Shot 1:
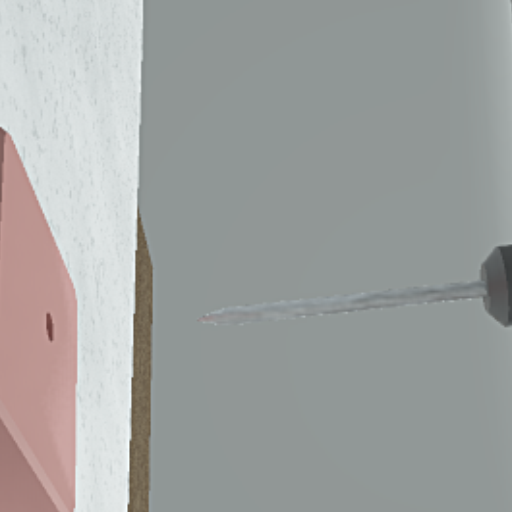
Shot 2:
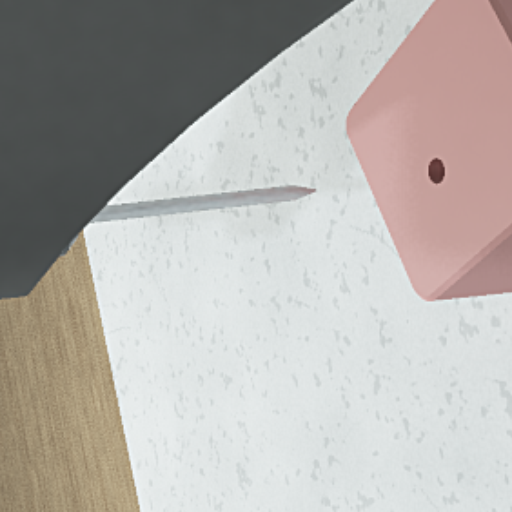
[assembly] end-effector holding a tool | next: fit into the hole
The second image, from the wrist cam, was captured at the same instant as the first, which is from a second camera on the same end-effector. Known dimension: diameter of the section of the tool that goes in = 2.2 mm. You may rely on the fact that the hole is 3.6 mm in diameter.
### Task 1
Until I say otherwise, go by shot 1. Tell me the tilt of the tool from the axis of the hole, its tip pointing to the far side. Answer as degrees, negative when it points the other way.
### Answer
-1
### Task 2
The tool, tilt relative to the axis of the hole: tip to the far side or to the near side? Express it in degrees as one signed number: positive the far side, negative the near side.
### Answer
-1
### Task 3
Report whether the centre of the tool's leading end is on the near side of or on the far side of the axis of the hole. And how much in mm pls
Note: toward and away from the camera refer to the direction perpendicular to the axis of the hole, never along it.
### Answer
far side, 1.7 mm
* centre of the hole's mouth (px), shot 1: [49, 327]
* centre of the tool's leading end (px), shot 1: [197, 319]
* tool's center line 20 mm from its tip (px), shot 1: [361, 301]
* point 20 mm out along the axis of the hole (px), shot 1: [219, 310]
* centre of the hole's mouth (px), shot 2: [436, 171]
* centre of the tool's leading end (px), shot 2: [316, 190]
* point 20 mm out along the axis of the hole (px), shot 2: [301, 183]
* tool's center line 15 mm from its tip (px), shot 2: [214, 201]
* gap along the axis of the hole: 17.1 mm
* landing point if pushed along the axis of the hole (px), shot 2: [429, 179]
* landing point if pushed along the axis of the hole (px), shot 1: [53, 333]
